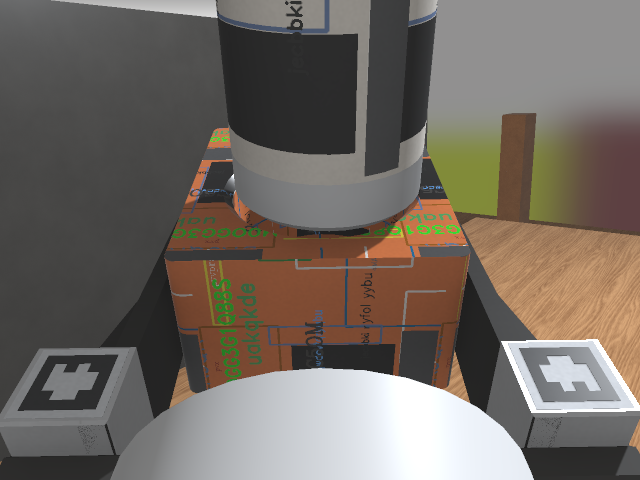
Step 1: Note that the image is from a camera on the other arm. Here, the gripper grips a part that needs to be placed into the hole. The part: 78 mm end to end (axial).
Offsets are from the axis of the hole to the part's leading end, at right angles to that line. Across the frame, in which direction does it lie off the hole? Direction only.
right

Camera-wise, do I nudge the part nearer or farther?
farther

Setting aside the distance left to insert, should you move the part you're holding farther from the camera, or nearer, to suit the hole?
Farther

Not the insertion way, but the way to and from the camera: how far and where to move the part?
6.4 mm farther from the camera
